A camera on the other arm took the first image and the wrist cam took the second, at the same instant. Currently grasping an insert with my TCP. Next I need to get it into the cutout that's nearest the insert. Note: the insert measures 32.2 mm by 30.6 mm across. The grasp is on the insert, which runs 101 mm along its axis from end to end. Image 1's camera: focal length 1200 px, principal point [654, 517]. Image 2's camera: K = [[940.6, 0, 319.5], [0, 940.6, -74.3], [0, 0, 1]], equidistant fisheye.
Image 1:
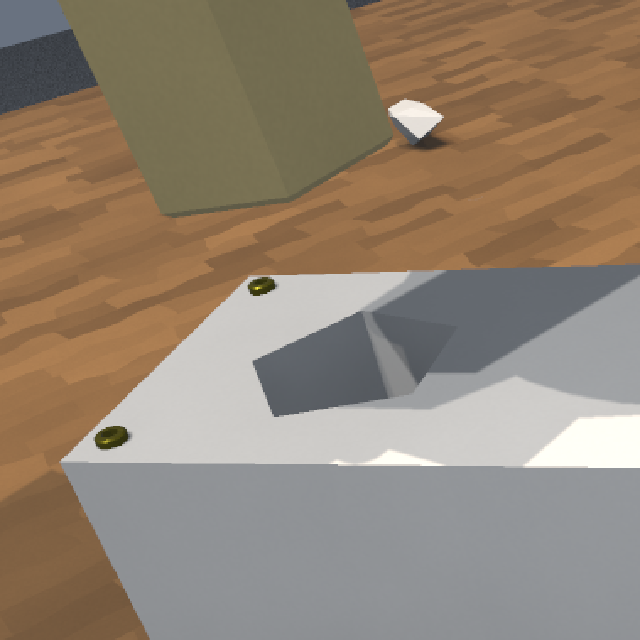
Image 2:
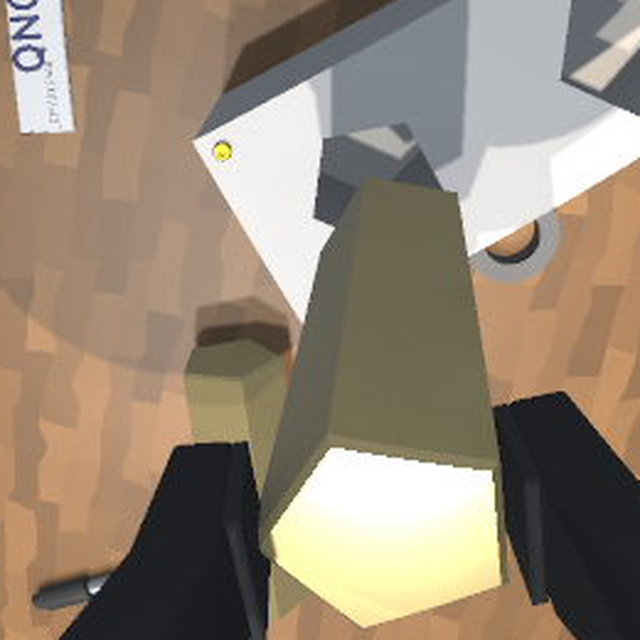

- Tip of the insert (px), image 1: [279, 172]
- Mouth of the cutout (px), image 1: [351, 359]
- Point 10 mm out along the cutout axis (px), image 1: [333, 302]
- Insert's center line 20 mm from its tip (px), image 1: [216, 22]
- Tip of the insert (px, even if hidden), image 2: [398, 241]
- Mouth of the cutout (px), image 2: [375, 185]
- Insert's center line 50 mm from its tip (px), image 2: [395, 350]
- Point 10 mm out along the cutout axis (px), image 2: [377, 196]
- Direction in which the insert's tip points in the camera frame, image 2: [0.09, -0.04, 1.00]
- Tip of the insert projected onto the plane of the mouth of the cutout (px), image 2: [388, 200]
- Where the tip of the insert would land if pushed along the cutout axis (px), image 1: [344, 376]
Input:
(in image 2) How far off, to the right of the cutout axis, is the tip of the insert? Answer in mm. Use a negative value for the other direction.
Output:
2.3
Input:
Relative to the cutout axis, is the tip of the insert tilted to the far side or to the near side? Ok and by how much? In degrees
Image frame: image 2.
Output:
Near side, 2 deg
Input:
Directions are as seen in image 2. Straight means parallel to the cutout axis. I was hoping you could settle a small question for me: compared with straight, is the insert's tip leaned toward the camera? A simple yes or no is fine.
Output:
Yes
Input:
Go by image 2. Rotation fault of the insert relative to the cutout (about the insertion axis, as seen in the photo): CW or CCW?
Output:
CW
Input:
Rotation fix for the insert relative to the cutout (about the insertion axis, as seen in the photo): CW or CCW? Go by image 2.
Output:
CCW
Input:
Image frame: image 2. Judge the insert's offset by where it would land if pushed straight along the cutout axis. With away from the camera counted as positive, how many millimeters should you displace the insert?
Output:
-4.6 mm
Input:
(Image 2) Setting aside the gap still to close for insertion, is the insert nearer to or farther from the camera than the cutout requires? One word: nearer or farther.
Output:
farther
